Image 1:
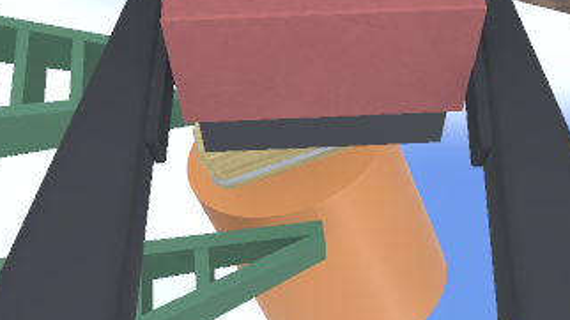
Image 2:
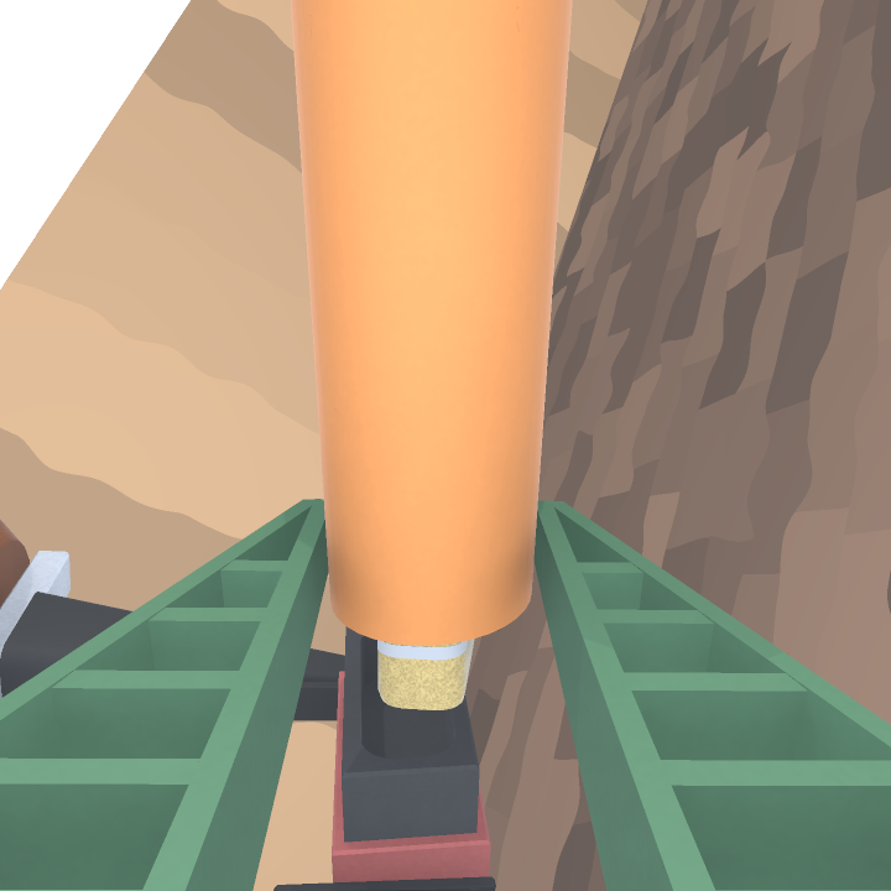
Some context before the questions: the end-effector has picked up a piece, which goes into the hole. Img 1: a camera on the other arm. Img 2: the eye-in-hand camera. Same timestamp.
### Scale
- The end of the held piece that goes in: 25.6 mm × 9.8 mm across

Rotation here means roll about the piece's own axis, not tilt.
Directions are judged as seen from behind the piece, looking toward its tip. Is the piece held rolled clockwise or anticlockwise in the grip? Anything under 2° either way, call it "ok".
Clockwise
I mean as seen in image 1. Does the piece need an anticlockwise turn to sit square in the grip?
No
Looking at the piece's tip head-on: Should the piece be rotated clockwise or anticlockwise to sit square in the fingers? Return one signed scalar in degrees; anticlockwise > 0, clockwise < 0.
-7
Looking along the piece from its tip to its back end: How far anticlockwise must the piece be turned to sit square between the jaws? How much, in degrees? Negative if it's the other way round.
-7
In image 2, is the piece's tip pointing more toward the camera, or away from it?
Away
